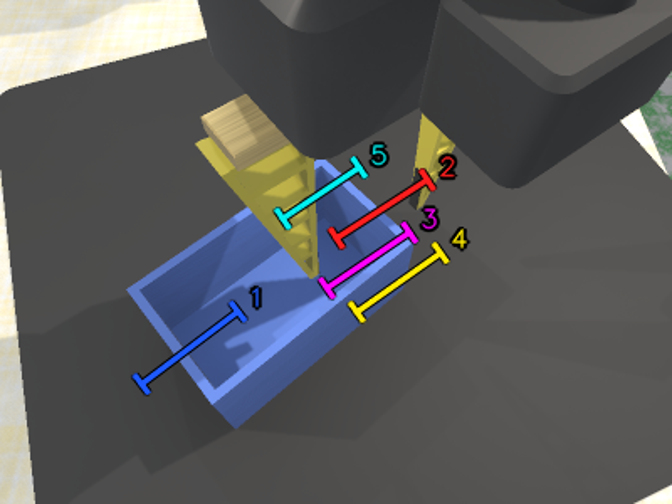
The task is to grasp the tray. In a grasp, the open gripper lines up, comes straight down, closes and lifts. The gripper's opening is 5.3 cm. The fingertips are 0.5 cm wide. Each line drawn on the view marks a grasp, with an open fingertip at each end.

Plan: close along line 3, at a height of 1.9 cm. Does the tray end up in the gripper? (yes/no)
yes
